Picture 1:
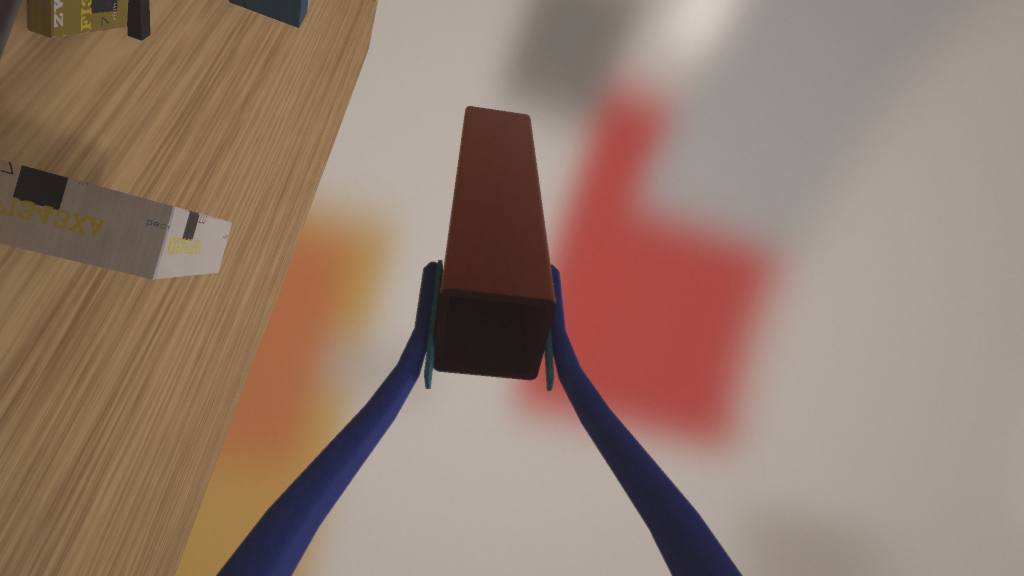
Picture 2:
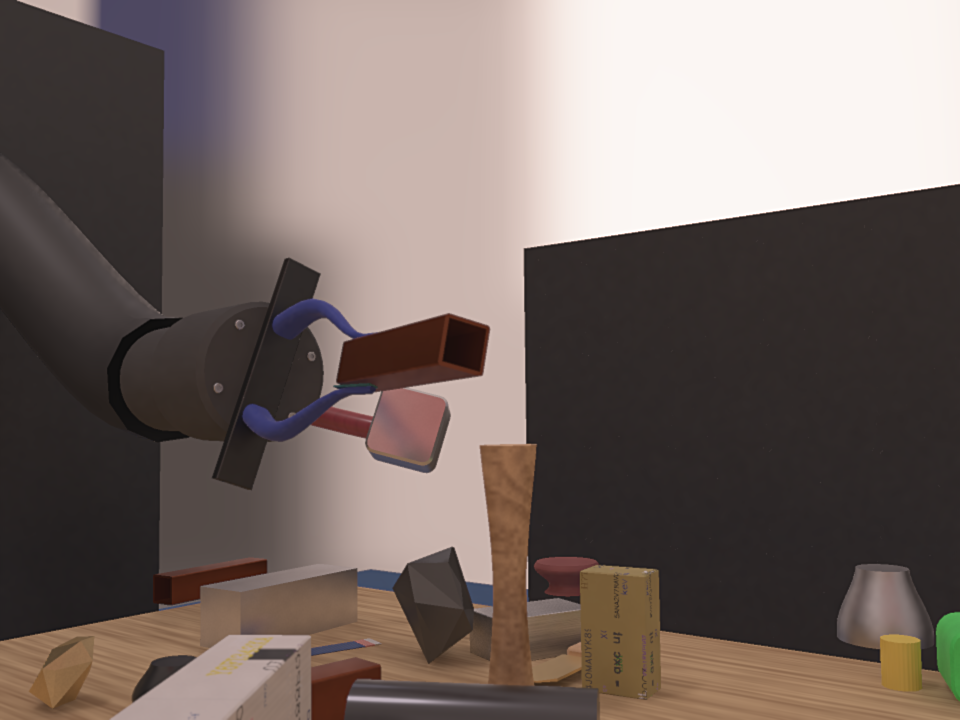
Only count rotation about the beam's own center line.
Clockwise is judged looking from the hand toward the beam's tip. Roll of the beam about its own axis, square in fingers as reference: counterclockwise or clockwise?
clockwise
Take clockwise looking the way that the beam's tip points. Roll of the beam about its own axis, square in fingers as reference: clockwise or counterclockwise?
clockwise
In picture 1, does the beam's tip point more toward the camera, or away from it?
away
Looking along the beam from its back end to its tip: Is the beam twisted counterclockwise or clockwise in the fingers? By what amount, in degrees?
clockwise, 7°
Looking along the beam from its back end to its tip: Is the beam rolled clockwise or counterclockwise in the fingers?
clockwise
